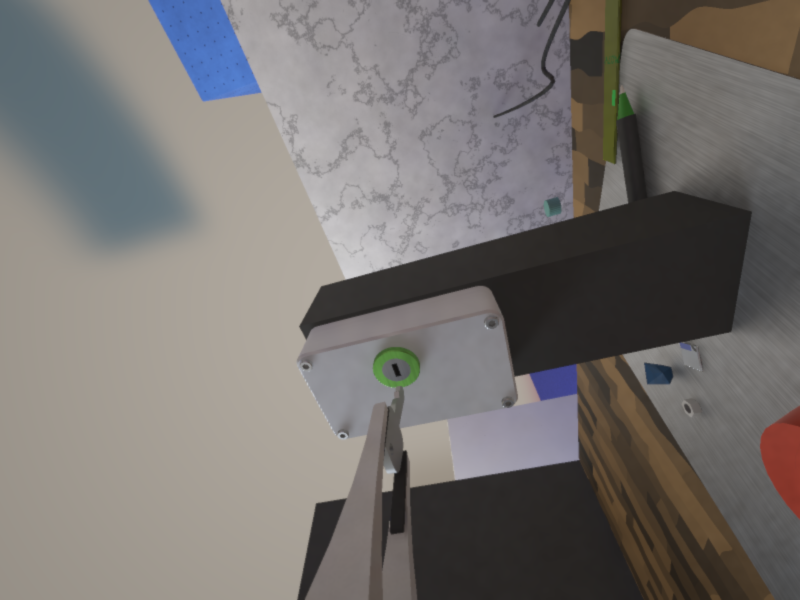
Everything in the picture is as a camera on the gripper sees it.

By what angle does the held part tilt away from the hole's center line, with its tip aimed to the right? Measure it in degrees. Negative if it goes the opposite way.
6
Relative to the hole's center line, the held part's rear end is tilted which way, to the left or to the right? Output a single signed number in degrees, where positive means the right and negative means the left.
-6
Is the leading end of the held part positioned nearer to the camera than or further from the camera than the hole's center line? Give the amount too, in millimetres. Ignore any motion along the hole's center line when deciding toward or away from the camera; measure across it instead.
Further, 4.8 mm
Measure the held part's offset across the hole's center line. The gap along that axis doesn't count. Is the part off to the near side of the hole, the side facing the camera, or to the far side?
far
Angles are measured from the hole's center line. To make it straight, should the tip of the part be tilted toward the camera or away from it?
The tip should be tilted 8° toward the camera.
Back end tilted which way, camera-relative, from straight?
Toward the camera.
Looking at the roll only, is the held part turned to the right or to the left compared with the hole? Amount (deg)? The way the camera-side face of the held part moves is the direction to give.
Left, 1°
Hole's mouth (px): (396, 370)
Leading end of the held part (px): (400, 388)
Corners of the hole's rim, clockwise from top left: (391, 364), (396, 363), (401, 375), (396, 376)
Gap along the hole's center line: 6.8 mm
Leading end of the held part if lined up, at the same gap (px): (395, 380)
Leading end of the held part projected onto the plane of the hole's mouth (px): (401, 378)
